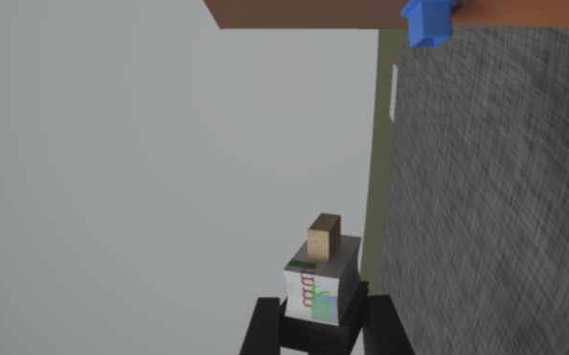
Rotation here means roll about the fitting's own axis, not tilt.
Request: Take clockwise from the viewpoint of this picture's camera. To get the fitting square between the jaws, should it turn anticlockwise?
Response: yes
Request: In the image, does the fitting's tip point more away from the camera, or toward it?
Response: toward
